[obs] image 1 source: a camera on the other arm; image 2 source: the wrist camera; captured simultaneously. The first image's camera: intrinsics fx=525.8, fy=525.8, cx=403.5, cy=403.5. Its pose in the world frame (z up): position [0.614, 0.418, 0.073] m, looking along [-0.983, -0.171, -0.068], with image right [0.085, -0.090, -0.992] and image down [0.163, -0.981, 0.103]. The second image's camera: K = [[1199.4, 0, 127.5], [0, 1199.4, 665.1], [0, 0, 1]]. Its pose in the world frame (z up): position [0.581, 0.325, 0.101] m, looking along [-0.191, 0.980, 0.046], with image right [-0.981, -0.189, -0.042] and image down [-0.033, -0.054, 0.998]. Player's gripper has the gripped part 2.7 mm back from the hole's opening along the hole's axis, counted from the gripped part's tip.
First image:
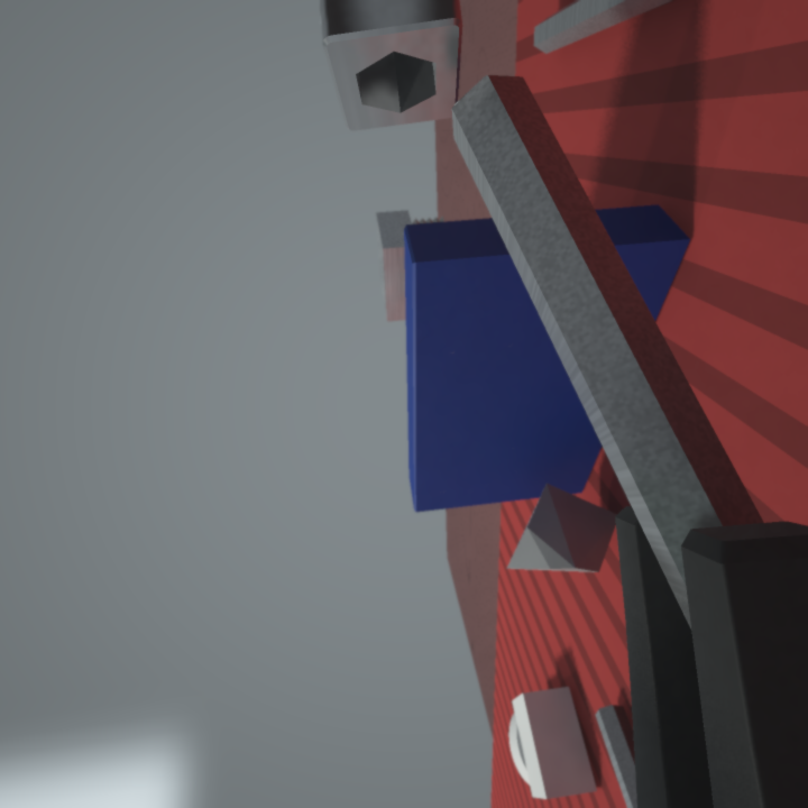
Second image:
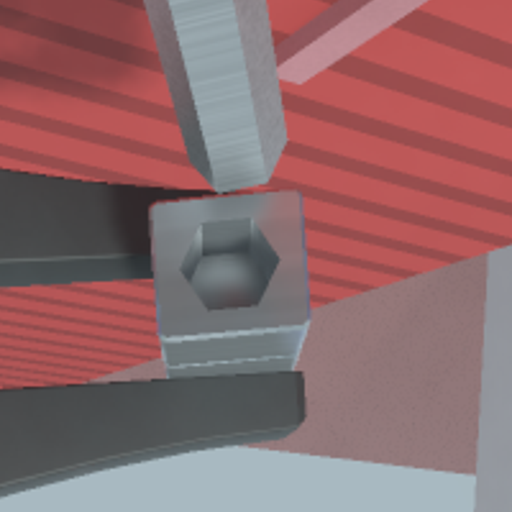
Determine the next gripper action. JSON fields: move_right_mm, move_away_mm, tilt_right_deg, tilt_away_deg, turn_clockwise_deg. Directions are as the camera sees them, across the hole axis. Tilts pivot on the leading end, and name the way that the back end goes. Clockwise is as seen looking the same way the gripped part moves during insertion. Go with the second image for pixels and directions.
{"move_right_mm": -0.3, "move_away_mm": -9.8, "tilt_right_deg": 10, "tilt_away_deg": -15, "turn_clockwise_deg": 3}
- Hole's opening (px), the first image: x=397, y=84
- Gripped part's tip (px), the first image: x=484, y=105
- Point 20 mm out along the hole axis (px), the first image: x=415, y=255
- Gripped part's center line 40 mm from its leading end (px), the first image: x=647, y=423
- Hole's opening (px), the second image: x=229, y=264
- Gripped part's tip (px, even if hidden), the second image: x=238, y=154
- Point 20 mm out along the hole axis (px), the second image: x=233, y=197
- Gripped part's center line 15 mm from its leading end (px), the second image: x=215, y=46
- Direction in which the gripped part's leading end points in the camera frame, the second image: [0.22, 0.21, 0.95]
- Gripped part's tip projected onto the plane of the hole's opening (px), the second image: x=238, y=164
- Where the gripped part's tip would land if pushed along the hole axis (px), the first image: x=482, y=82
